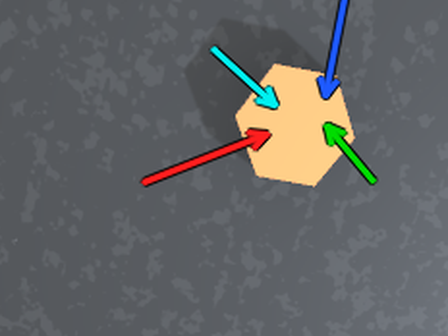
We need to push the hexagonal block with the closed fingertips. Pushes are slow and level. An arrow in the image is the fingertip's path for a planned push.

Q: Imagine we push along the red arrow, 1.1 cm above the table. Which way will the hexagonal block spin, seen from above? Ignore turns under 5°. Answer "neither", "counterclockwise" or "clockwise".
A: neither
